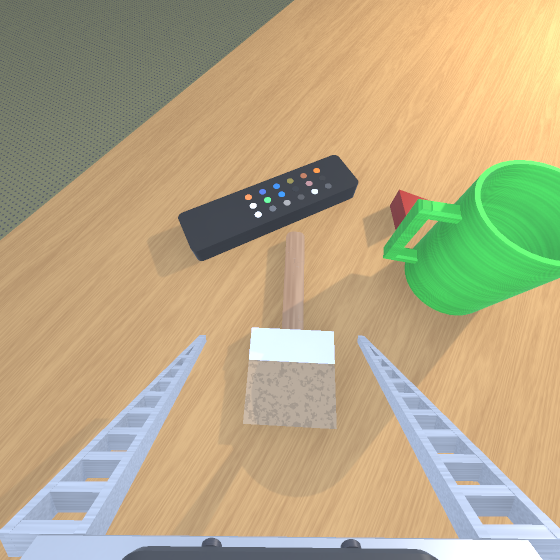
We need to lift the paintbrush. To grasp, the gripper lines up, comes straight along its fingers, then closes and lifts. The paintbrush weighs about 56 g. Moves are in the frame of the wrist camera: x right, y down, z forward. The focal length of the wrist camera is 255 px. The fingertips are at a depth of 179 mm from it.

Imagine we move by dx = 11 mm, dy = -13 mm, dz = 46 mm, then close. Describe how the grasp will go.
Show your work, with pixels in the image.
Open fingertips: (233, 311) and (353, 312)
Their height above the table: 8 mm
Way in: clear.
The fingers overlap it by 8 mm from their tips.
Width at the pads: 18 mm
Once gripped, the pads press on it head-on.
Weight: about 56 g
Center of mass: (292, 341)
The pads can hold that.
Answer: It's held firmly, and lifts cleanly.
